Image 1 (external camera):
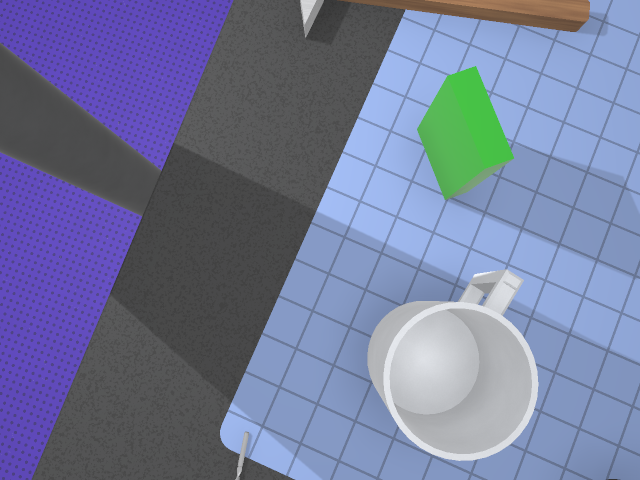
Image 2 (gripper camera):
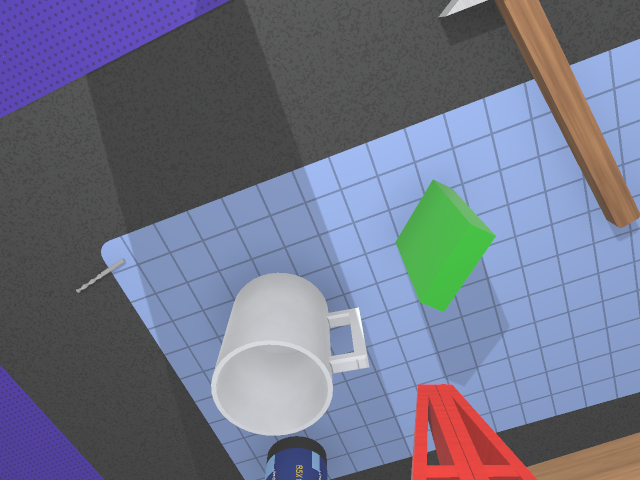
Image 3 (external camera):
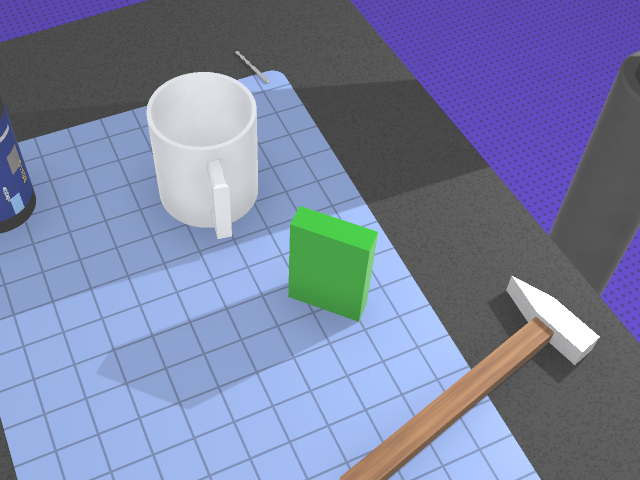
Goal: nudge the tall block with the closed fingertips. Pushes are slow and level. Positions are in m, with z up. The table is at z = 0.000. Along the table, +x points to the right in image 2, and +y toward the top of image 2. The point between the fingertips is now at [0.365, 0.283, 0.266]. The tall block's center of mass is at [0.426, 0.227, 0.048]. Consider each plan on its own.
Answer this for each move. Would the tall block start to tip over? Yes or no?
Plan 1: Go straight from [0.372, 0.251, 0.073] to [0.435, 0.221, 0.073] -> Yes
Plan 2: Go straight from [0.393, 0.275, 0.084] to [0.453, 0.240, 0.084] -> Yes
